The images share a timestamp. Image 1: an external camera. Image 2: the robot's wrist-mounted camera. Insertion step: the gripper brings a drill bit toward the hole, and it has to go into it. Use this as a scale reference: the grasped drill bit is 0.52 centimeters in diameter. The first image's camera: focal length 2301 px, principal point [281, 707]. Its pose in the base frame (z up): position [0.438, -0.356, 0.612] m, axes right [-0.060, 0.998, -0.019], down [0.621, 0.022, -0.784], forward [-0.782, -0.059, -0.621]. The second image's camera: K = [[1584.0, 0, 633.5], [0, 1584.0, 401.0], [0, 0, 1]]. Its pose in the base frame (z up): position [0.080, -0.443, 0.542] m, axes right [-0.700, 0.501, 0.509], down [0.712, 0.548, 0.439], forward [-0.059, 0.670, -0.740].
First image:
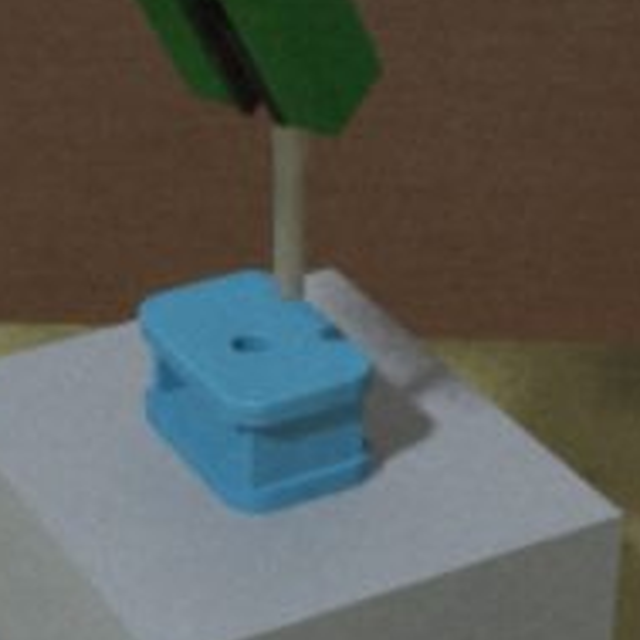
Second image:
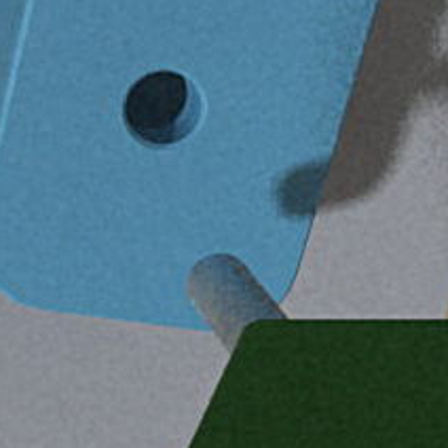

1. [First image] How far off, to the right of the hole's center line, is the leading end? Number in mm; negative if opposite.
6.9
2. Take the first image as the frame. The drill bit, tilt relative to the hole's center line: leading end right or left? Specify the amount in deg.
Left, 1°
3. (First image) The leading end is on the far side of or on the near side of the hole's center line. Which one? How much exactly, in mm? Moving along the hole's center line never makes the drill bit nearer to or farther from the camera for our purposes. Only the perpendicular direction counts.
Near side, 7.5 mm
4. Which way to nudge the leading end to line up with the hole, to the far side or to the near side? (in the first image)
Far side
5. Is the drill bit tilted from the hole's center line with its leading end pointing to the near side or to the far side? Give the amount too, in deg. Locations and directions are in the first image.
Far side, 1°
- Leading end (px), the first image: [289, 293]
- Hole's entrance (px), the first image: [250, 342]
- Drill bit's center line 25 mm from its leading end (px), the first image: [289, 157]
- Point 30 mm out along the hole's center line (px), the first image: [245, 184]
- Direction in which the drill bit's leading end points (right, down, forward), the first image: [0.00, 0.77, 0.64]
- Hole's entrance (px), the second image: [165, 109]
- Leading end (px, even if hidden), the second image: [215, 280]
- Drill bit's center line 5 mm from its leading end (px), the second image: [235, 305]
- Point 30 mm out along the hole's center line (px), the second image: [288, 237]
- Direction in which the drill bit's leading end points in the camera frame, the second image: [-0.50, -0.46, 0.73]
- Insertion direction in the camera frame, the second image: [-0.51, -0.44, 0.74]
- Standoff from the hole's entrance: 13.3 mm
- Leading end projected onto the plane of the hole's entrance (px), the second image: [168, 222]
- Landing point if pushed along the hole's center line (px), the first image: [291, 362]
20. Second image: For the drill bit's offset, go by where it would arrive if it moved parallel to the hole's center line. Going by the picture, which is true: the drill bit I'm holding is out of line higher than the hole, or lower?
lower
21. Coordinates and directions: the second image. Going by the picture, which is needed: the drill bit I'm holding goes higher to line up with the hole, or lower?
higher
